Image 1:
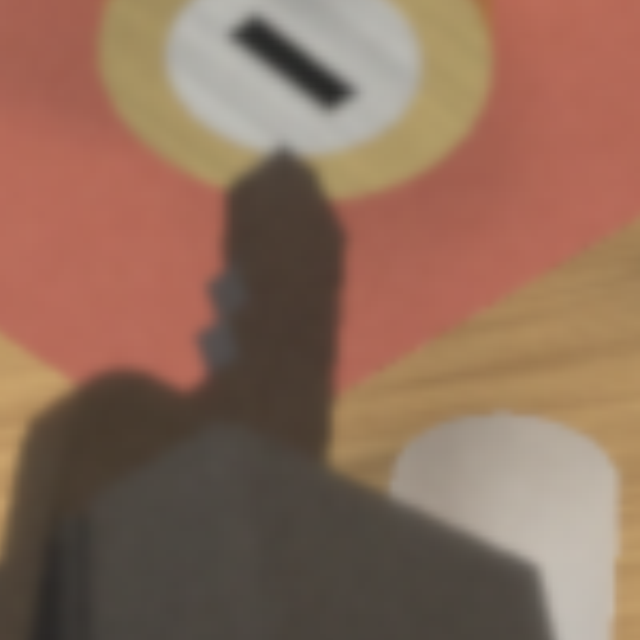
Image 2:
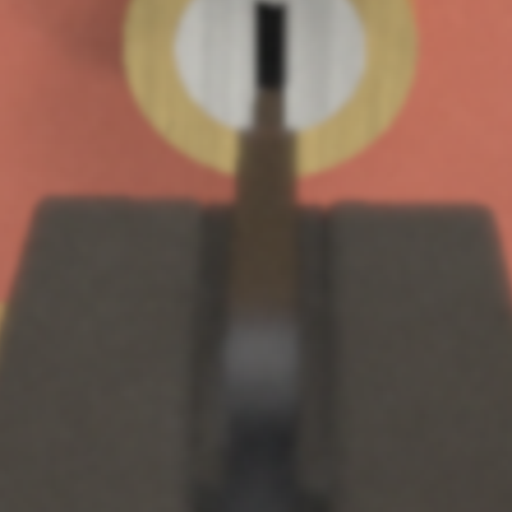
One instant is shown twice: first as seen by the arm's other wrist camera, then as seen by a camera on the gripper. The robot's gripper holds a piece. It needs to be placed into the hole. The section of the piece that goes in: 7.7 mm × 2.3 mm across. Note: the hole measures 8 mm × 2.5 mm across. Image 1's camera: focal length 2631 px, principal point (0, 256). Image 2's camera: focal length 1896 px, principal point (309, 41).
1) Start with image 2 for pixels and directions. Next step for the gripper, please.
It's lined up and straight, so slide it straight in.
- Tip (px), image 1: (283, 165)
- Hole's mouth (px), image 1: (293, 63)
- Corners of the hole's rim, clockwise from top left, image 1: (223, 34), (255, 10), (361, 91), (328, 114)
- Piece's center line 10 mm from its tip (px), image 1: (268, 307)
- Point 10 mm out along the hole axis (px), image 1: (279, 194)
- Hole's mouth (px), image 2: (270, 51)
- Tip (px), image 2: (269, 104)
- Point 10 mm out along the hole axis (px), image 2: (269, 119)
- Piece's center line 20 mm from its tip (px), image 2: (265, 269)
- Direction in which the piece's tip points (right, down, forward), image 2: [-0.01, -0.45, 0.89]
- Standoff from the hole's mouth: 0.0078 m
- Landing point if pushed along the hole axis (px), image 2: (270, 52)
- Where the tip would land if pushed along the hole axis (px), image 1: (294, 64)
